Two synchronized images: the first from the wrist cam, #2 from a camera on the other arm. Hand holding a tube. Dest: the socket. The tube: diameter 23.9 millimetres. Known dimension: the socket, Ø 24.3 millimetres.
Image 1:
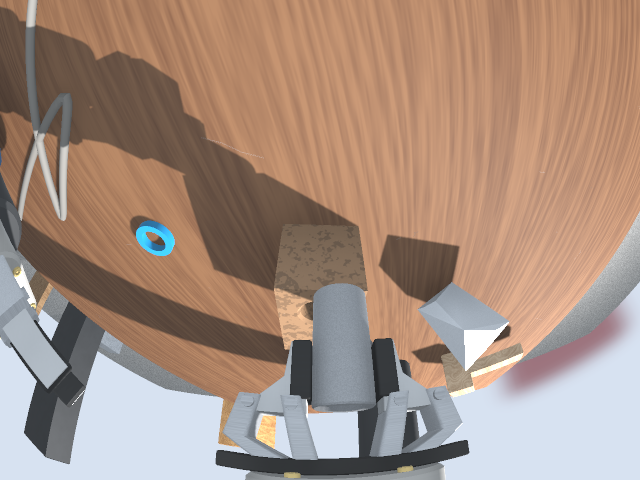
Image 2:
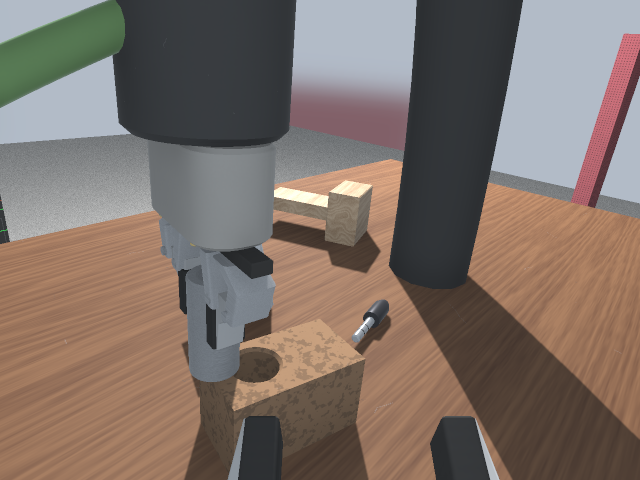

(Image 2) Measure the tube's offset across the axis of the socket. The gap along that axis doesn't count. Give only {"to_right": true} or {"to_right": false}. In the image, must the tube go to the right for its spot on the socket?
{"to_right": true}

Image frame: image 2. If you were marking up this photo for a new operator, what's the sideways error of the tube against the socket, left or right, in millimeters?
Left, 19.9 mm

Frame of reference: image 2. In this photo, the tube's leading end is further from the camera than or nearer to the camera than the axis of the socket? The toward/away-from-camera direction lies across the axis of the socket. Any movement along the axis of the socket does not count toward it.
Nearer

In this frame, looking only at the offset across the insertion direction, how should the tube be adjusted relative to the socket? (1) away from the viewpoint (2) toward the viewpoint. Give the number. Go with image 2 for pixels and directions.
1
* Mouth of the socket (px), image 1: (323, 314)
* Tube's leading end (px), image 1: (339, 298)
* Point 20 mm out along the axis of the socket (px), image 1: (324, 349)
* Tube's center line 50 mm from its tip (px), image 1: (344, 408)
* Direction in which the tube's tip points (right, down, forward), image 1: [0.00, -0.71, 0.71]
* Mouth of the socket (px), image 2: (255, 363)
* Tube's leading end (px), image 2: (214, 365)
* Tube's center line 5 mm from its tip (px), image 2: (214, 357)
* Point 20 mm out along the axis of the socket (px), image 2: (256, 330)
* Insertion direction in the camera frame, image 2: [-0.08, 0.92, 0.39]
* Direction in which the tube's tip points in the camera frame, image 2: [-0.08, 0.92, 0.39]
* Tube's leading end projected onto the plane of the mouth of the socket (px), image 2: (214, 368)
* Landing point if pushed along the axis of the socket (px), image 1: (339, 294)

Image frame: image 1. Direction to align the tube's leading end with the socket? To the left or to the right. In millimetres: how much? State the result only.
Left, 7.8 mm

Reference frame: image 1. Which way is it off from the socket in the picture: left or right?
Right
